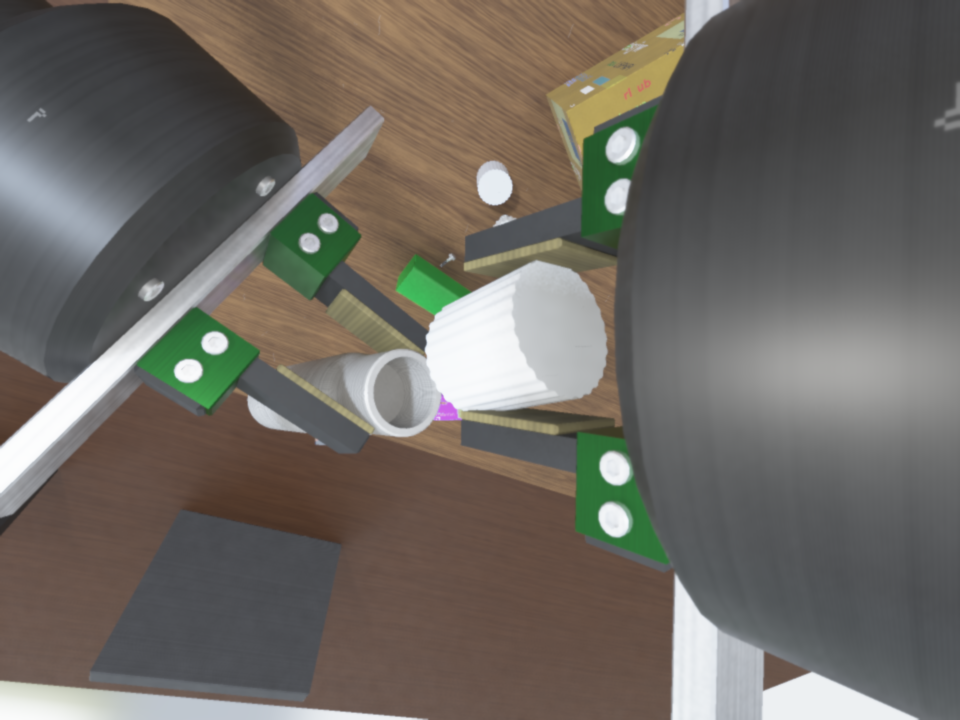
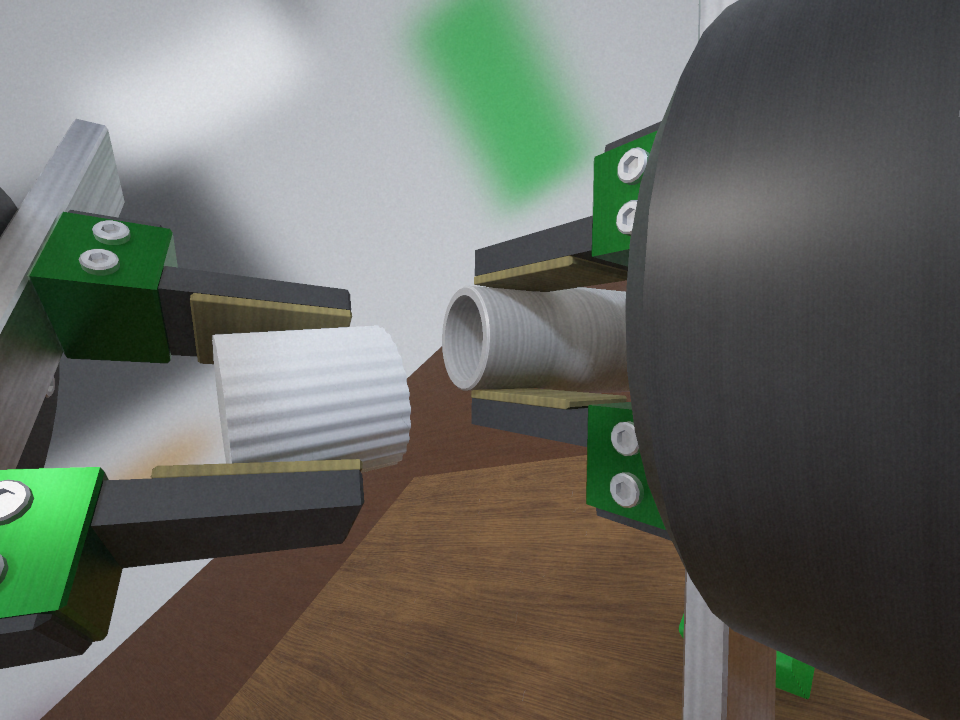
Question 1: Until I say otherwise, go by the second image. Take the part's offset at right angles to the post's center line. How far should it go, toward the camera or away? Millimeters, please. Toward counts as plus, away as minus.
+2.8 mm
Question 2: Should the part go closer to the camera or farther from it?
Closer
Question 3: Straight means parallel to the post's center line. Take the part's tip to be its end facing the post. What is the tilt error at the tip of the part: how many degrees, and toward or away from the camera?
4° away from the camera
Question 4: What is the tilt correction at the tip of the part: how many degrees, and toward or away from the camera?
4° toward the camera
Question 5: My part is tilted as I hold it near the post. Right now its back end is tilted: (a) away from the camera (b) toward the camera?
b
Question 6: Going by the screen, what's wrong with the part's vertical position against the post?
It's low
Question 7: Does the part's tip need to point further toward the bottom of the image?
Yes
